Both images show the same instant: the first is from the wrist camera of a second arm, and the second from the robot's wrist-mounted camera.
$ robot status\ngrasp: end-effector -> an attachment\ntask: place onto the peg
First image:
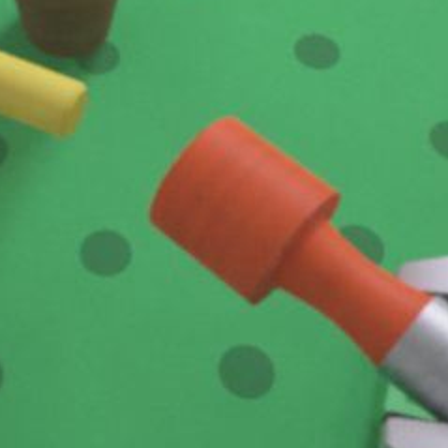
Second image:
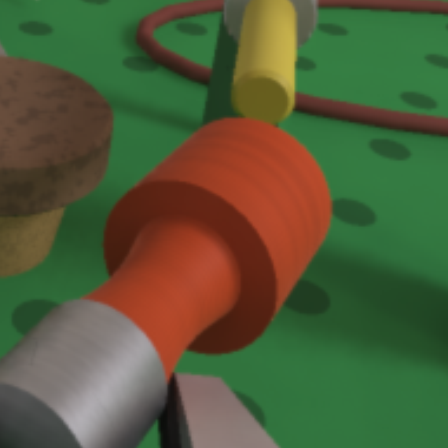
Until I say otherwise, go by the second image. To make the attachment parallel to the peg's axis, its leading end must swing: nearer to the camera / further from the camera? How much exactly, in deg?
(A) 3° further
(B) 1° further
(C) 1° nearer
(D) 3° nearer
D
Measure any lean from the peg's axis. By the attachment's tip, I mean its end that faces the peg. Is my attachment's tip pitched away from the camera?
Yes.
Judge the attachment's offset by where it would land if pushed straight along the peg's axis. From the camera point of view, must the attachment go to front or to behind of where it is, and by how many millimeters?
To front, 4 mm
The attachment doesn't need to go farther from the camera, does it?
No, it doesn't.
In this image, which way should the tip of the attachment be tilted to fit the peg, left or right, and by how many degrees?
Left, 18 degrees
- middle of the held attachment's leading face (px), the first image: (192, 171)
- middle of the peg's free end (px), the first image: (77, 112)
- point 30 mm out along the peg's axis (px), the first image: (261, 183)
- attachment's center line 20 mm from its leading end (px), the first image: (298, 252)
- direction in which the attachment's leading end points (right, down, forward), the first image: [-0.71, -0.58, 0.40]
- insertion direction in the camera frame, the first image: [-0.90, -0.36, 0.25]
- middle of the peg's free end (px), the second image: (262, 100)
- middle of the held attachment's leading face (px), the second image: (250, 193)
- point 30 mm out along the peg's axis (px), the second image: (252, 213)
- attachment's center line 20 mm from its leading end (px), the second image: (184, 270)
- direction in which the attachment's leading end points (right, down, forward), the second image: [0.50, -0.26, 0.83]
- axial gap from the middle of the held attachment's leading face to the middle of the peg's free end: 20 mm
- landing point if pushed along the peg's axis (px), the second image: (257, 123)
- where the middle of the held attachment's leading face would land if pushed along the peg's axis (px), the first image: (77, 126)
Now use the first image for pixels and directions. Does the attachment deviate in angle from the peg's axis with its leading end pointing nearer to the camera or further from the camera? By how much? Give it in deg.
11° further
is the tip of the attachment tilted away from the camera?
yes
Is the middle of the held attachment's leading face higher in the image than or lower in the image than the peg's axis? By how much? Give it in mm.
2 mm lower
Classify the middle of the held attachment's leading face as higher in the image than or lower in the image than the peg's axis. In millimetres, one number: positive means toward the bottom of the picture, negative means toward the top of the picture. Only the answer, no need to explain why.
2
